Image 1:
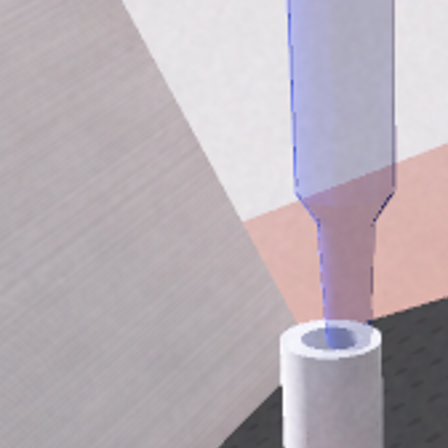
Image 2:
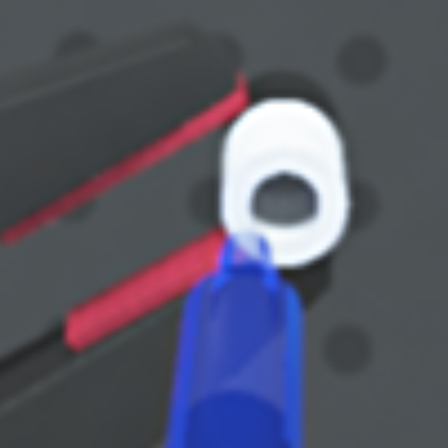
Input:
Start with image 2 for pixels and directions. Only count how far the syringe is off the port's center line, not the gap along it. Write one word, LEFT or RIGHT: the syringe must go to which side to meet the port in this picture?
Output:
RIGHT

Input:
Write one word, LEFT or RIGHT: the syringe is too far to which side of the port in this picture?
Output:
LEFT

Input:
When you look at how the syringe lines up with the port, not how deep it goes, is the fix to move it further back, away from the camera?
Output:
No
